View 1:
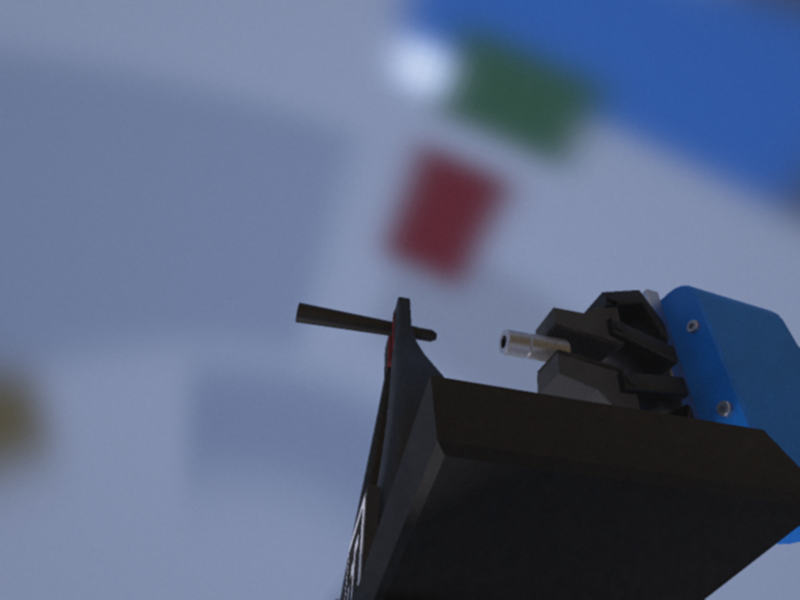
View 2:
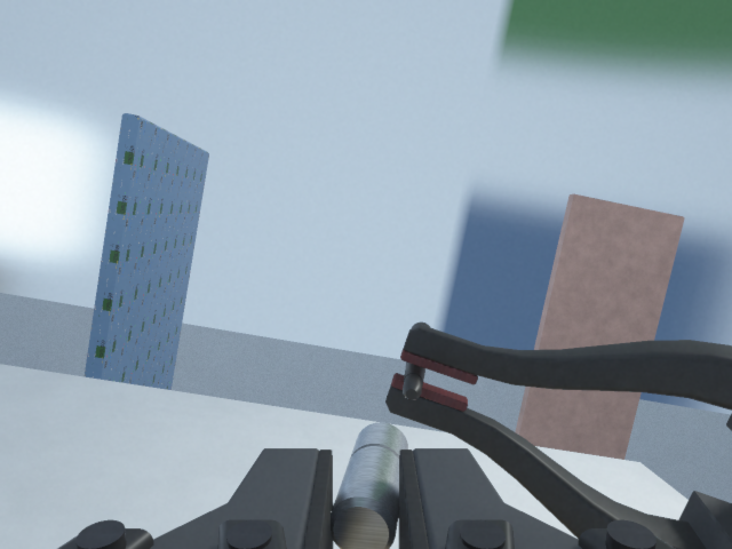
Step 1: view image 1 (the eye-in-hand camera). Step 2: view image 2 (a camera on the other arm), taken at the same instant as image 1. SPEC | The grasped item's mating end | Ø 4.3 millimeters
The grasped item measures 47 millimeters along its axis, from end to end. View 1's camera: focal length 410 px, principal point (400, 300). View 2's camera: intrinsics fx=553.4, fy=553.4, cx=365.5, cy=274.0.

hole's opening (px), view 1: (503, 341)
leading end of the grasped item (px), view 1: (436, 336)
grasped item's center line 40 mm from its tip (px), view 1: (320, 316)
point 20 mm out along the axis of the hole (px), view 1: (450, 332)
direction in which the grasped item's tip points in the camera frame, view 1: [0.98, 0.18, 0.12]
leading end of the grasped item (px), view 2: (411, 394)
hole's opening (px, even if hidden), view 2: (382, 446)
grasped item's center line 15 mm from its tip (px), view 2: (415, 370)
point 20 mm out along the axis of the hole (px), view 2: (393, 400)
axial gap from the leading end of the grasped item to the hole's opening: 25.4 mm
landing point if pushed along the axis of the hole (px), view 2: (401, 450)
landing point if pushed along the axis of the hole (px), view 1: (505, 348)
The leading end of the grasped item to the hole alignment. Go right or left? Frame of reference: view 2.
left
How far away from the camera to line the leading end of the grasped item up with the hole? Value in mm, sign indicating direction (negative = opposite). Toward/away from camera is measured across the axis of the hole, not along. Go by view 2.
0.0
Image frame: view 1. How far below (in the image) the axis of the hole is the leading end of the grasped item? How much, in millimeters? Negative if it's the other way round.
2.3
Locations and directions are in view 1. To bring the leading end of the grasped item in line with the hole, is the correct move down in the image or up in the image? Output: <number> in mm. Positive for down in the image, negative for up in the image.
-2.3
